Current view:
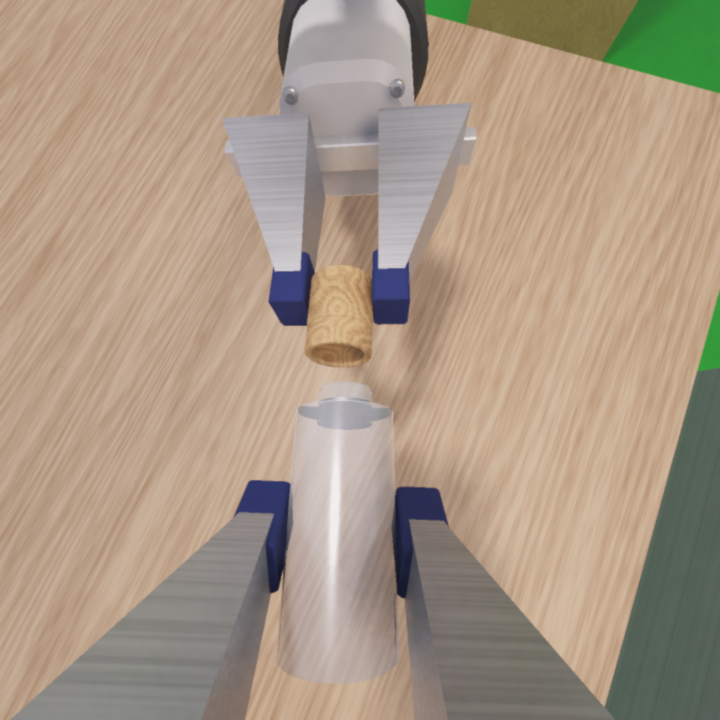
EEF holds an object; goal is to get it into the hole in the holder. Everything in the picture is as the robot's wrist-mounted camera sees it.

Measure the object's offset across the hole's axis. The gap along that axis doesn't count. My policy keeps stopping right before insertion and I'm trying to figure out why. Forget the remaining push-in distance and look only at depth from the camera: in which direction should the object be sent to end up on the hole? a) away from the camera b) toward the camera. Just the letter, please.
a
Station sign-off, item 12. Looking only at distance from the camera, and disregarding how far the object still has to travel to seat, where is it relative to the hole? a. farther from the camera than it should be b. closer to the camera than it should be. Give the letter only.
b
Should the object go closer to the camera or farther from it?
Farther
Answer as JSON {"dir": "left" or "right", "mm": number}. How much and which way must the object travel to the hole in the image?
{"dir": "left", "mm": 3}
